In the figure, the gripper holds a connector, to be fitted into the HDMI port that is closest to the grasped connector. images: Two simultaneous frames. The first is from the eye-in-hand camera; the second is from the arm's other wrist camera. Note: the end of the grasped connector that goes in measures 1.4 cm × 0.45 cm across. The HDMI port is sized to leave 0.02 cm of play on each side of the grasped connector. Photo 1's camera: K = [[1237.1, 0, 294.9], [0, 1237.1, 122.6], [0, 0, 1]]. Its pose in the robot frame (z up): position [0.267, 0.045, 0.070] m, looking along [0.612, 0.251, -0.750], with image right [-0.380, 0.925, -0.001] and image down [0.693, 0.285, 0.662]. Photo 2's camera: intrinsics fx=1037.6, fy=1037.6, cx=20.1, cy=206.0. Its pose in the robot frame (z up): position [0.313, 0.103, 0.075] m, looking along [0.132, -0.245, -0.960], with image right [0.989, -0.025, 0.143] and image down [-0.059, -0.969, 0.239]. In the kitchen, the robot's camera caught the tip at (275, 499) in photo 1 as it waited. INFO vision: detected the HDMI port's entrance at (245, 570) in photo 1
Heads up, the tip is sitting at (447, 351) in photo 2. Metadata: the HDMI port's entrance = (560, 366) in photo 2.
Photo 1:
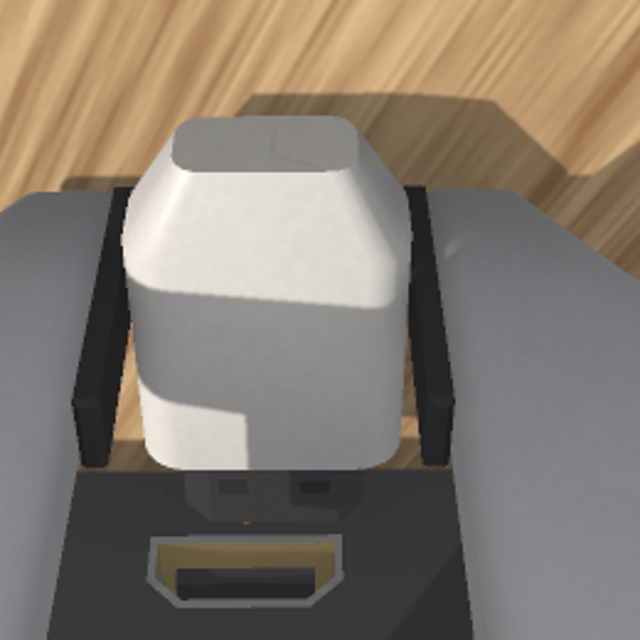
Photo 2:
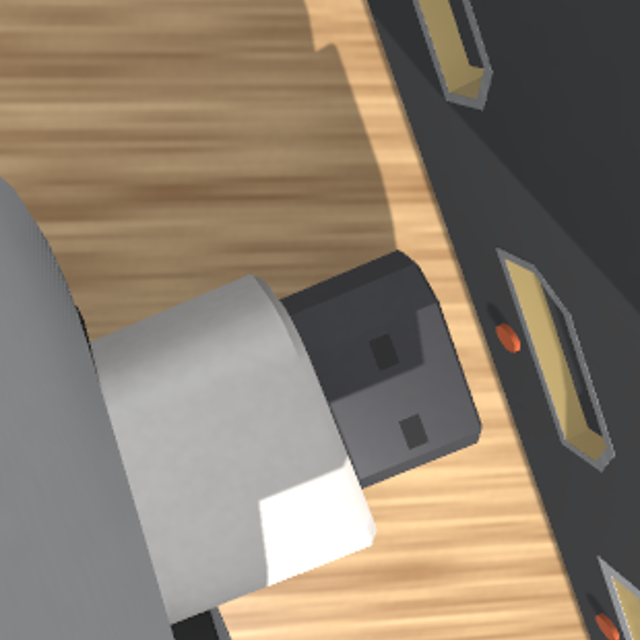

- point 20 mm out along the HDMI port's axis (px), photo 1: (232, 423)
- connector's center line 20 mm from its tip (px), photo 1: (270, 314)
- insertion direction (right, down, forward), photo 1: [0.02, 0.75, 0.66]
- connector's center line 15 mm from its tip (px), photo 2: (234, 439)
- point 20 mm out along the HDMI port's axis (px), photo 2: (278, 507)
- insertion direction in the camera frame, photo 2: [0.90, -0.44, 0.02]
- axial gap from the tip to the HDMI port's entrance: 5.3 mm
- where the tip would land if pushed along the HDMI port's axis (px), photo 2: (519, 316)
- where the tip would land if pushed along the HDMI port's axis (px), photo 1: (277, 534)
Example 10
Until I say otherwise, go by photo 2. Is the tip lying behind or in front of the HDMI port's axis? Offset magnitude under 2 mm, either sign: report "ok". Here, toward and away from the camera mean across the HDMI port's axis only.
ok
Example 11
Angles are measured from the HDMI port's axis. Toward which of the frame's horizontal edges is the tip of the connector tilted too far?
Toward the bottom edge
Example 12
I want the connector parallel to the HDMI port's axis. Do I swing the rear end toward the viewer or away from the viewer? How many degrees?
5° toward
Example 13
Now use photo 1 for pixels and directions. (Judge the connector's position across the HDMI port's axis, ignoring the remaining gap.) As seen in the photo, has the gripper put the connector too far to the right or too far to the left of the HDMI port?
It has put it too far to the right.
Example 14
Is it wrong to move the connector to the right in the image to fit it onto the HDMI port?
Yes
